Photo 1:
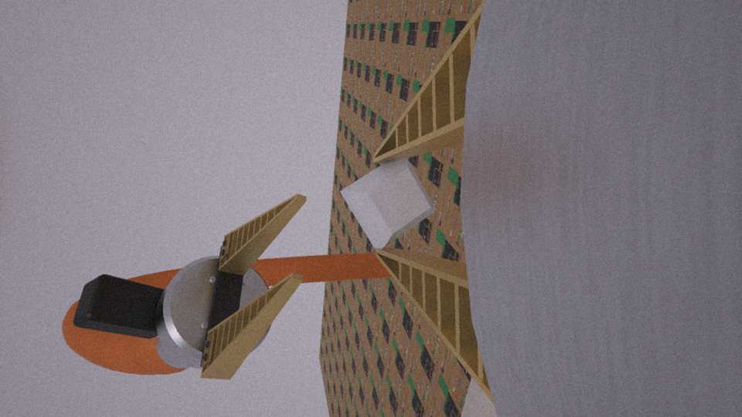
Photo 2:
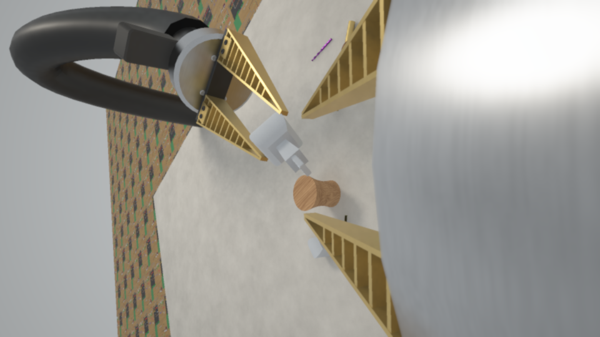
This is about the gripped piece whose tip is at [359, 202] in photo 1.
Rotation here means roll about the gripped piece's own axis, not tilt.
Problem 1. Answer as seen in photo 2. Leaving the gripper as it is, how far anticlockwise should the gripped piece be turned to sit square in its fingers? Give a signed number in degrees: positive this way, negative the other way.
30.8

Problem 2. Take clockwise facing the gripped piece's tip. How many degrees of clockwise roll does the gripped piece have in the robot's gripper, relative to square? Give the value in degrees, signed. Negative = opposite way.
30.8

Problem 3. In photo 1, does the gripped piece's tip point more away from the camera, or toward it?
Away
